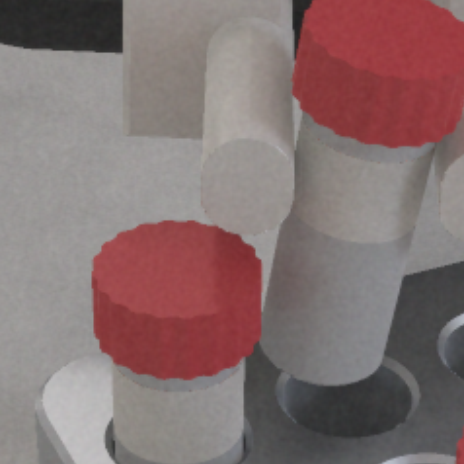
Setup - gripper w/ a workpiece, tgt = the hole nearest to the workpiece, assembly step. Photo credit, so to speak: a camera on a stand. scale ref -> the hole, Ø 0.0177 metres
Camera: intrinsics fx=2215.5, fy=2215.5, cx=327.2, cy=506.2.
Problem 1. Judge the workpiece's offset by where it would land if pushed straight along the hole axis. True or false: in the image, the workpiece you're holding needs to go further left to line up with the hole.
False
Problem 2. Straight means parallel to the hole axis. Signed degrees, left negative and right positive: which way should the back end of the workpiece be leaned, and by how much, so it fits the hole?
-8°
